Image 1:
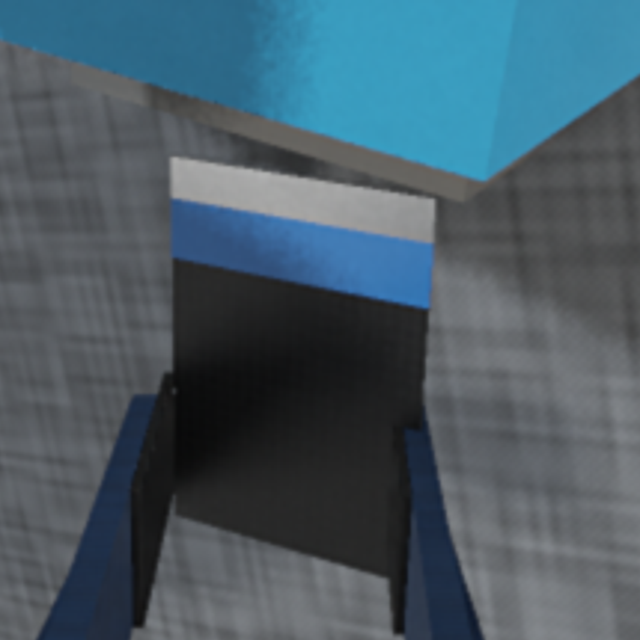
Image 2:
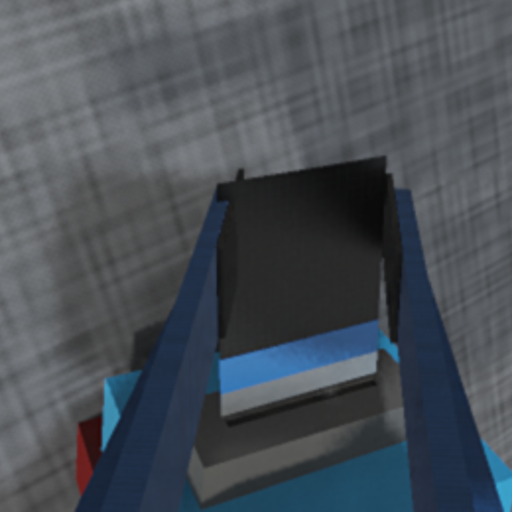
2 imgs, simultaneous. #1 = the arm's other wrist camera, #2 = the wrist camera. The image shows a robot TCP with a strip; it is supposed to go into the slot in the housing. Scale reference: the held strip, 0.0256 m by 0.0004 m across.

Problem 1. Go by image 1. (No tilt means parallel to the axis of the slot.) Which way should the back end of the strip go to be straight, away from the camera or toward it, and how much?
Away from the camera, 4 degrees.
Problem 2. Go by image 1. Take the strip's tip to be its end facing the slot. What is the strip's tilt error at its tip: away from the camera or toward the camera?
The tip is off by 4° away from the camera.
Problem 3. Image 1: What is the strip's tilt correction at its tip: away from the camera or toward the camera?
The tip needs 4° toward the camera.
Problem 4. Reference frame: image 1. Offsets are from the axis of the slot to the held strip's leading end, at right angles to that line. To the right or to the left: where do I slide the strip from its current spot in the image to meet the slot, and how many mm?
To the left, 0.9 mm
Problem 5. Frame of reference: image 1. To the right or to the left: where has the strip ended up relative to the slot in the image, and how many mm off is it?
To the right, 0.9 mm
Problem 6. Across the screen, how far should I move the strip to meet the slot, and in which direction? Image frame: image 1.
0.9 mm to the left
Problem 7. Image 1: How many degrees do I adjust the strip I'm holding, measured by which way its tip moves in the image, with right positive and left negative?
5°
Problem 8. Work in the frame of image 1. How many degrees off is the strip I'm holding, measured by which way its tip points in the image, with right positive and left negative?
-5°
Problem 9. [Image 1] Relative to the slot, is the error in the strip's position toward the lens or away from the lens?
Toward the lens
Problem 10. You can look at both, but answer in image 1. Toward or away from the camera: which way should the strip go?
Away from the camera
